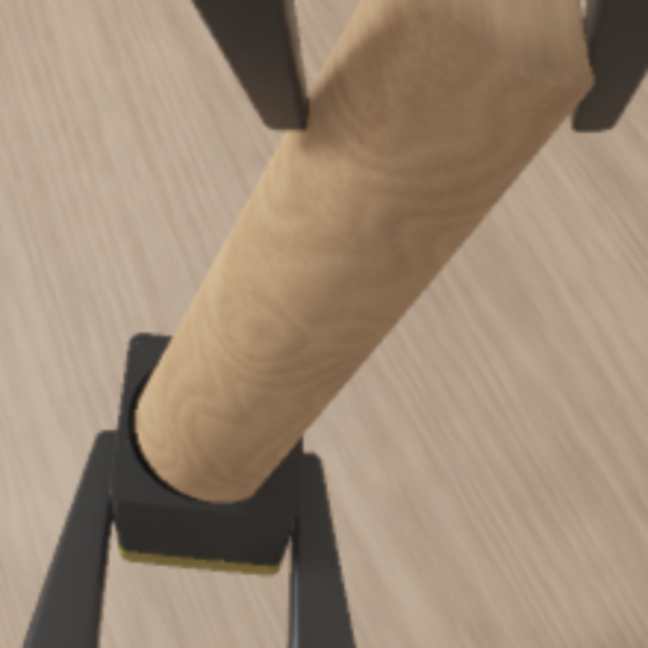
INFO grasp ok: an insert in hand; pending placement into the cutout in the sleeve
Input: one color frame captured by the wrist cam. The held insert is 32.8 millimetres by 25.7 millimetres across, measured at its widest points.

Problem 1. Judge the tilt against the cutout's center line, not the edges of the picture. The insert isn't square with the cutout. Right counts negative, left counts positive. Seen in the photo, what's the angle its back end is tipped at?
-14°
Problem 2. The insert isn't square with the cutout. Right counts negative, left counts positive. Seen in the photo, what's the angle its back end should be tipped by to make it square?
14°
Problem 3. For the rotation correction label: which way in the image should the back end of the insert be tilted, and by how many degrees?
Left, 14°
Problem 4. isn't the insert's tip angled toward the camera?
yes
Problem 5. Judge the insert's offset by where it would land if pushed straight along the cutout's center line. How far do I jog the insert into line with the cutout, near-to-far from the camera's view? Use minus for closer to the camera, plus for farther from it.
+6.0 mm
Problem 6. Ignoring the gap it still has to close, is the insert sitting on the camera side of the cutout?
Yes
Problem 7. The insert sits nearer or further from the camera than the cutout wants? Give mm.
Nearer, 6.0 mm.
